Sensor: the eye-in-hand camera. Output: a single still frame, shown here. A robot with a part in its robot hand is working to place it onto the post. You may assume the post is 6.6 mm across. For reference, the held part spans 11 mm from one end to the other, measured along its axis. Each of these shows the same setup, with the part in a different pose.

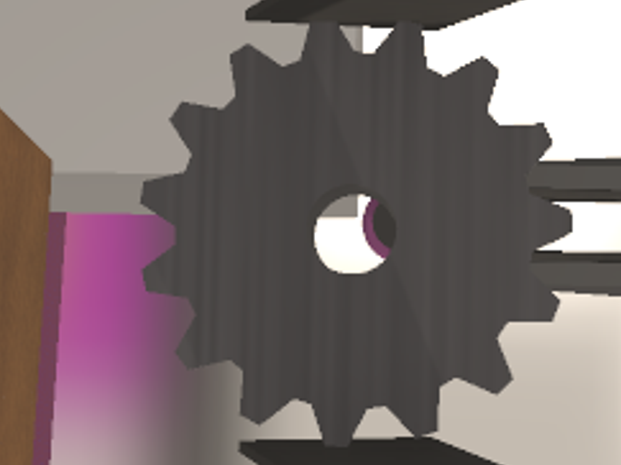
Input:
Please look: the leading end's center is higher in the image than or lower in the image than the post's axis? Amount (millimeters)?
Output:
1.6 mm lower

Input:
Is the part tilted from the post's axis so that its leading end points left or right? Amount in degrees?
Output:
0°

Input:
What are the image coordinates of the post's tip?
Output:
[401, 221]

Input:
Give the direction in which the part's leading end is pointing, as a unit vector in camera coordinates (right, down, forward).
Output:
[0.11, 0.07, 0.99]

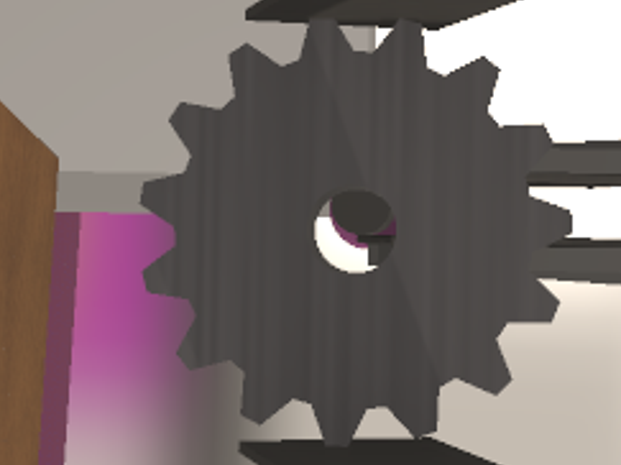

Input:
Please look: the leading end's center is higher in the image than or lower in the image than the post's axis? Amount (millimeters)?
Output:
2.9 mm lower

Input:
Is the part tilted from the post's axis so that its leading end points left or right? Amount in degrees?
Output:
0°

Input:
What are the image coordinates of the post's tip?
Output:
[360, 204]

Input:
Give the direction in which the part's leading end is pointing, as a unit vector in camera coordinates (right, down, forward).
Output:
[0.12, 0.01, 0.99]

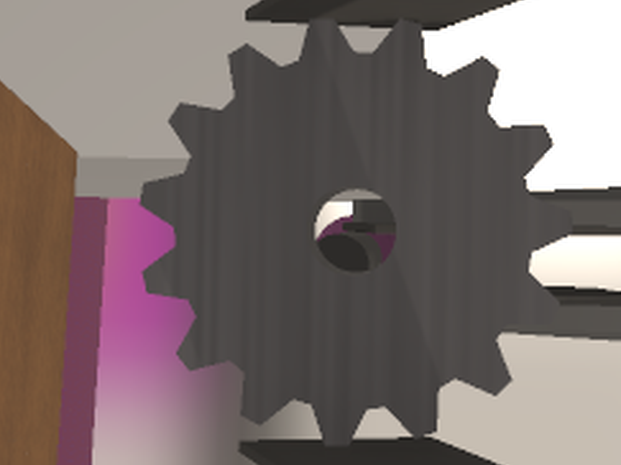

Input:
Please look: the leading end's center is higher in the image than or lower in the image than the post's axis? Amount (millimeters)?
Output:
3.7 mm higher

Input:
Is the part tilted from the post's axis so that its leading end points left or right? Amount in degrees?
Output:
1° left

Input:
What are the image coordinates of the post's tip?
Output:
[337, 265]

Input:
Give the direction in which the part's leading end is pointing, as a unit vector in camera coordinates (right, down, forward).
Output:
[0.12, 0.01, 0.99]

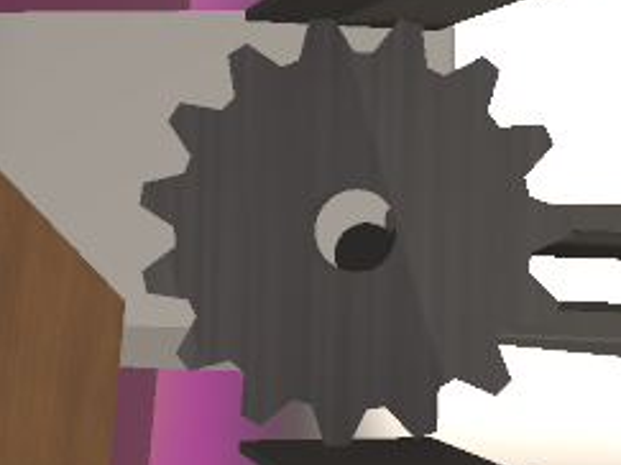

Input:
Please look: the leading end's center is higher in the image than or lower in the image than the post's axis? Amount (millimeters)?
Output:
1.9 mm higher

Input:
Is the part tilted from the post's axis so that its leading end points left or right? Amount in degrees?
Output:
3° left

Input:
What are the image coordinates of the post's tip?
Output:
[366, 254]

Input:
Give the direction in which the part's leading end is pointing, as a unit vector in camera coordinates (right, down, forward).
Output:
[0.12, 0.01, 0.99]

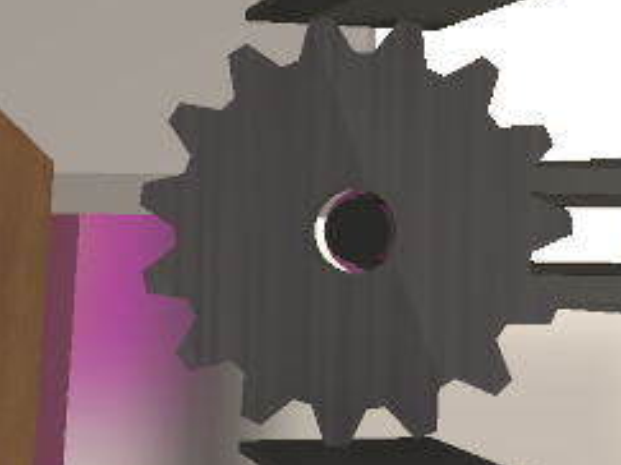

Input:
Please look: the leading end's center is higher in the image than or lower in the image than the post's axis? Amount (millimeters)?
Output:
0.0 mm

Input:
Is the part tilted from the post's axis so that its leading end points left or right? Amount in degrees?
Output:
0°

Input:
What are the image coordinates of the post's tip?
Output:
[357, 230]

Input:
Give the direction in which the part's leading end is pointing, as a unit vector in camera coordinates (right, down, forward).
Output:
[0.12, 0.01, 0.99]

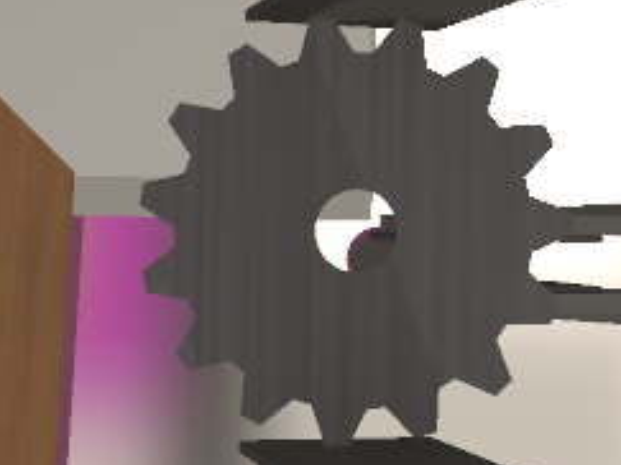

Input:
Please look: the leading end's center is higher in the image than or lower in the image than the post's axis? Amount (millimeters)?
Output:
4.4 mm higher

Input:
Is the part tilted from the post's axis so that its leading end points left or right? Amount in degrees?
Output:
0°

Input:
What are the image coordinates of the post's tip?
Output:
[373, 262]

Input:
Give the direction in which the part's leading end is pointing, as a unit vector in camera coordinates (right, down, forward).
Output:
[0.12, 0.01, 0.99]

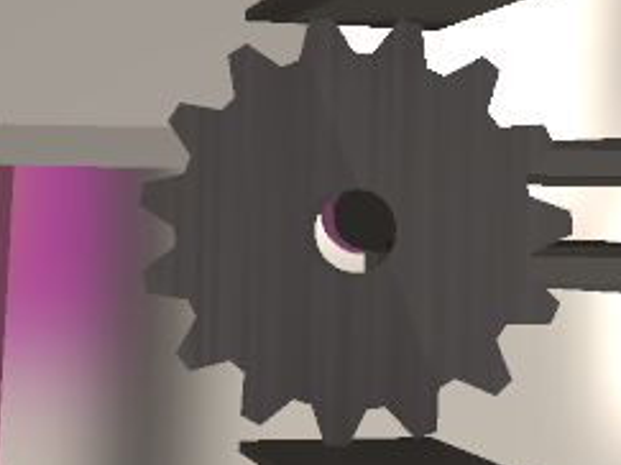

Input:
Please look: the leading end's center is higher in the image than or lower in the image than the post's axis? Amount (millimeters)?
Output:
1.4 mm lower

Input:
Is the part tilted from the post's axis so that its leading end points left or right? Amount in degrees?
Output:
3° right

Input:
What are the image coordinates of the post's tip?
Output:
[366, 216]

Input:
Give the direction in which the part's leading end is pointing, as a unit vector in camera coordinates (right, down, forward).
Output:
[0.12, 0.01, 0.99]

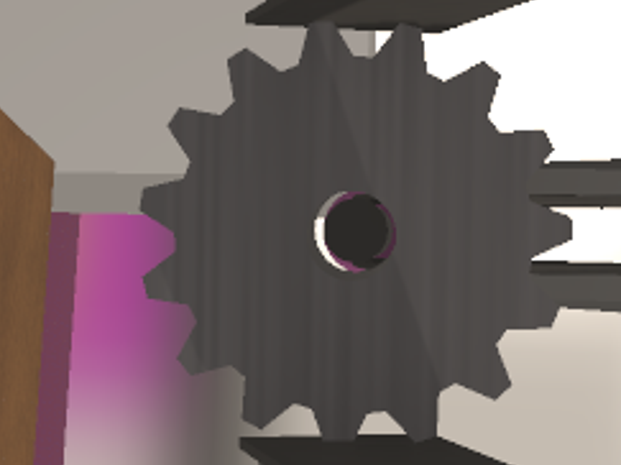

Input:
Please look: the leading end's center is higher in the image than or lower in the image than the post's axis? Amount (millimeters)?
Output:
0.0 mm

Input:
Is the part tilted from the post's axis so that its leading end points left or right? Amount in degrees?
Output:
0°

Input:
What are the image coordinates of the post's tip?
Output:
[355, 230]

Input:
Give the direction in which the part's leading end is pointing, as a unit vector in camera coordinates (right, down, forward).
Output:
[0.12, -0.04, 0.99]
